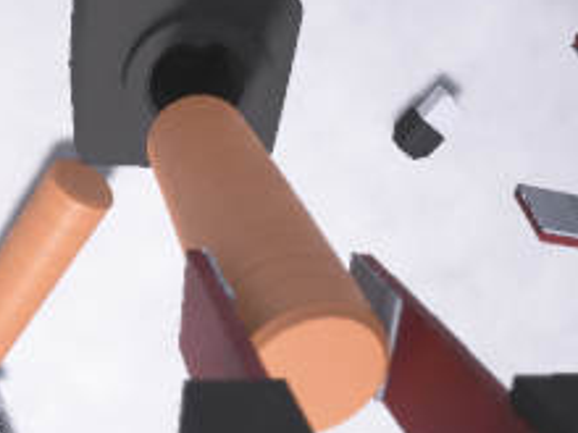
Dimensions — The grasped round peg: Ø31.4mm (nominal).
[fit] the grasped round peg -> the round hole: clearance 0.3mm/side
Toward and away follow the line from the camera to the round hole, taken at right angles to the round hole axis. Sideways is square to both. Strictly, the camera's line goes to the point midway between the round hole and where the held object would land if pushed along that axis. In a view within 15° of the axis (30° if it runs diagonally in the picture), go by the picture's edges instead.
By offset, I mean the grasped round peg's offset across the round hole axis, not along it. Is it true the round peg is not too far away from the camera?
No
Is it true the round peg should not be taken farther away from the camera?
Yes
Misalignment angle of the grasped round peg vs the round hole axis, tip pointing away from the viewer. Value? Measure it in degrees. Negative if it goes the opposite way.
+8
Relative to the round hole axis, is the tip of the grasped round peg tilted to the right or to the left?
left
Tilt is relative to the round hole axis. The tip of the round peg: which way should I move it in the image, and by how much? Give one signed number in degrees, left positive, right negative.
-5°
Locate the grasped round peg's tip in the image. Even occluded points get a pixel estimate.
(197, 142)
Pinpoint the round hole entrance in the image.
(199, 87)
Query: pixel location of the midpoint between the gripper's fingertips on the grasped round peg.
(275, 299)
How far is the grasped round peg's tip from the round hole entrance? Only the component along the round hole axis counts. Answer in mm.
23.6 mm
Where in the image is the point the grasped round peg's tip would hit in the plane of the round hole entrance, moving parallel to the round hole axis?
(185, 104)
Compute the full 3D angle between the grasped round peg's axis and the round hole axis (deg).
10°
